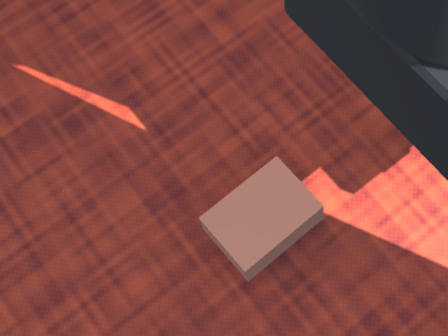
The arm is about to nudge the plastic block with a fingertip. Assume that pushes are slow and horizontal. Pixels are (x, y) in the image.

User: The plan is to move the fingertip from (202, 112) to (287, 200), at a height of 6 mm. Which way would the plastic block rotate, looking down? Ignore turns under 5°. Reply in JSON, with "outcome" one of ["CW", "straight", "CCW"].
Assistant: {"outcome": "CW"}
